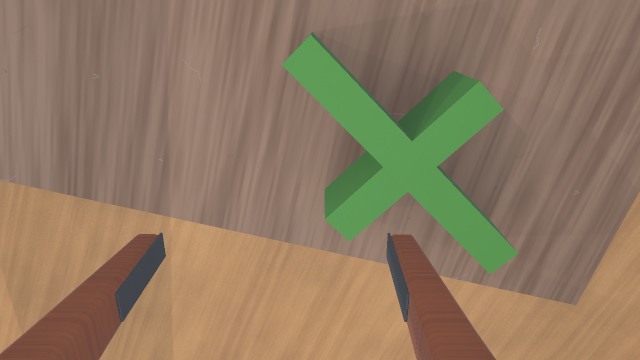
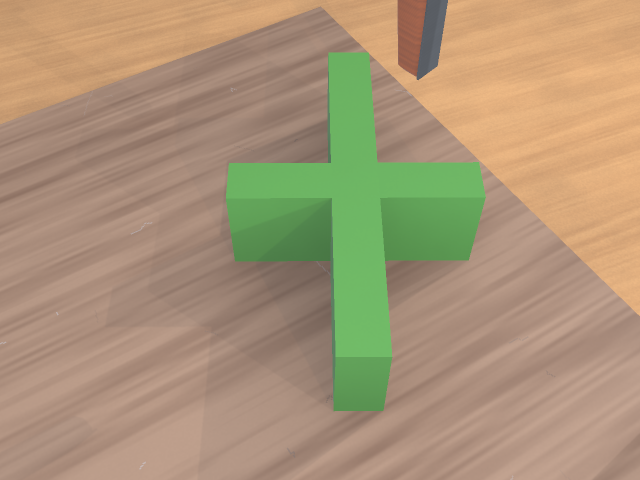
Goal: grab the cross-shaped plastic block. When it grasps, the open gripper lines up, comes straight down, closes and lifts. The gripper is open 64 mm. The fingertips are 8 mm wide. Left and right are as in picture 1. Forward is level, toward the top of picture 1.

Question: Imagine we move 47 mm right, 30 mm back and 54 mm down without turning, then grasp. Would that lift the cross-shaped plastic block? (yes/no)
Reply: no
